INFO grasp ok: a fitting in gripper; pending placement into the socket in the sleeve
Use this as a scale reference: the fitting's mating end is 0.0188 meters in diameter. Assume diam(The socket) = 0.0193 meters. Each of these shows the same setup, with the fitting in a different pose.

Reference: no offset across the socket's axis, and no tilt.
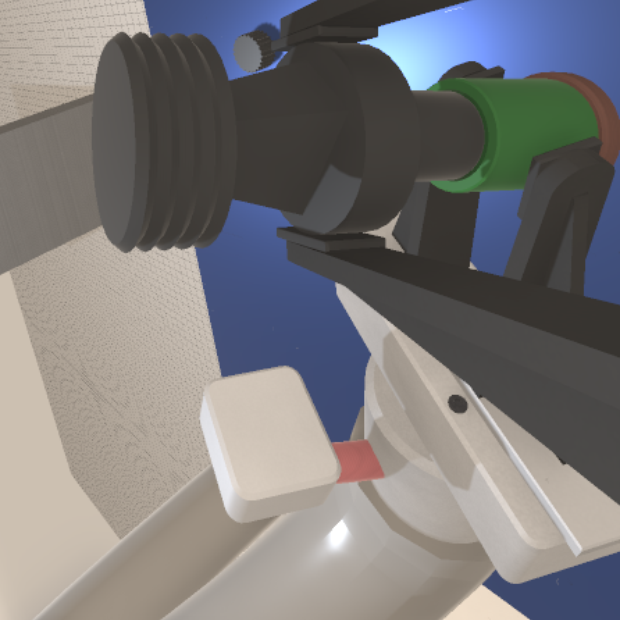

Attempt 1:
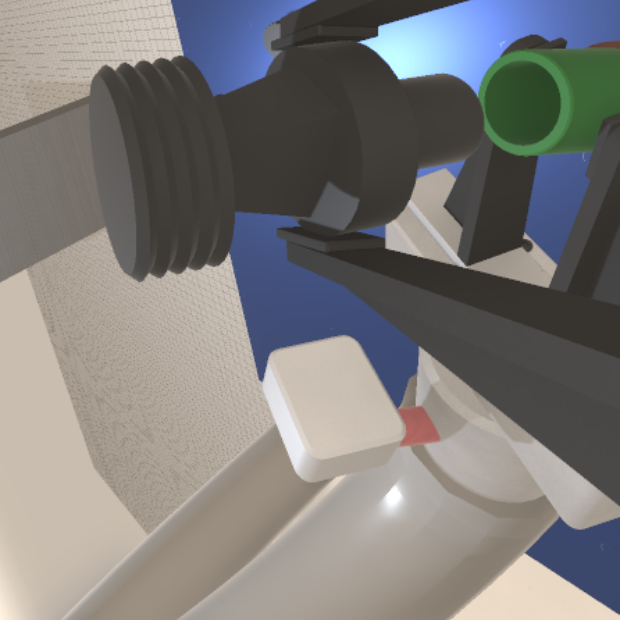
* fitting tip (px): (449,117)

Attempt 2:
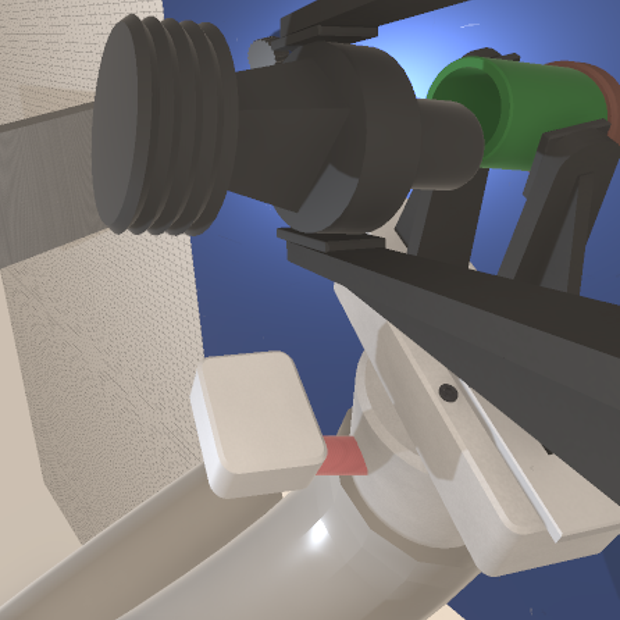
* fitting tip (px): (448,145)

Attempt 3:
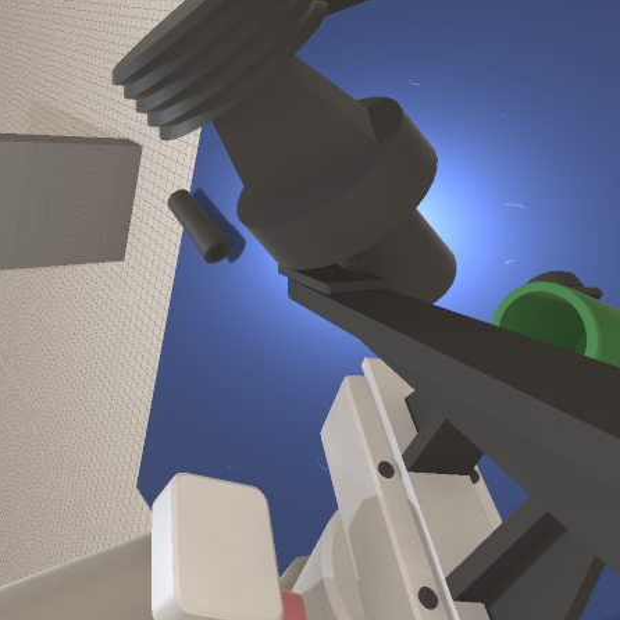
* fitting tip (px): (413,279)

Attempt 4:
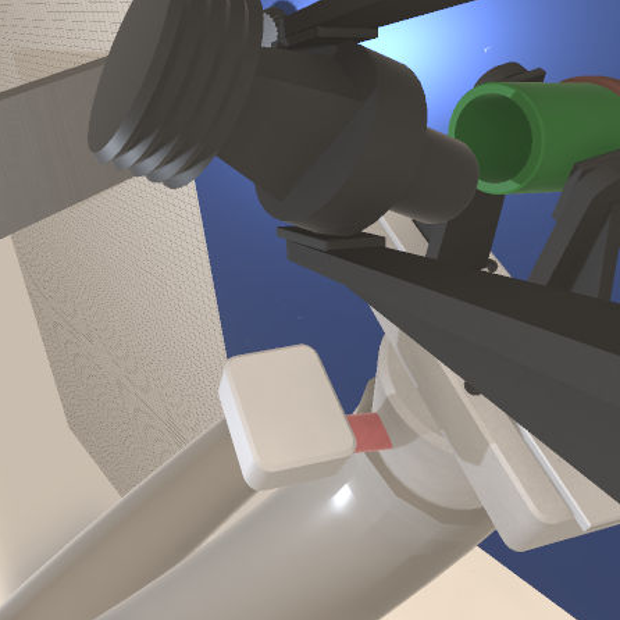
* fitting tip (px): (440,181)

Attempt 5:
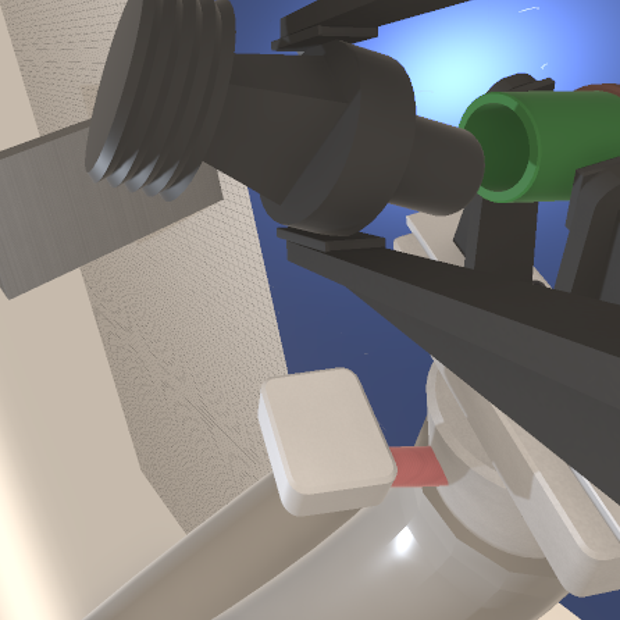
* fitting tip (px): (449,172)
